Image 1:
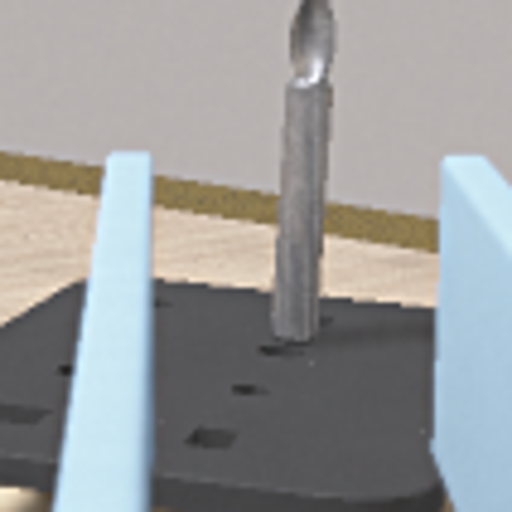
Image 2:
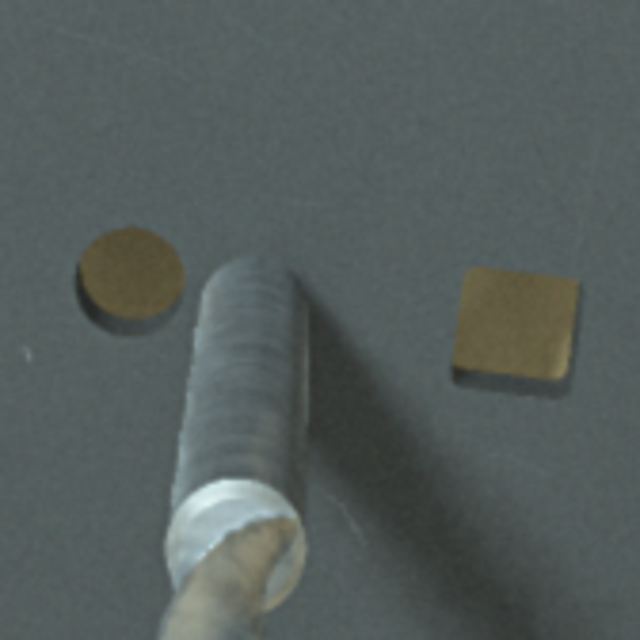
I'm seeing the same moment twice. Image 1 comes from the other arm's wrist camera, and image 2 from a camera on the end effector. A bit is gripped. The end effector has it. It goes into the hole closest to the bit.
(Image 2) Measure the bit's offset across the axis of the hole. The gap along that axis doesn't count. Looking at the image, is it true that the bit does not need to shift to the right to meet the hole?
Yes
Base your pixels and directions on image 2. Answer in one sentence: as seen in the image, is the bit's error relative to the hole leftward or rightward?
Its error is rightward.
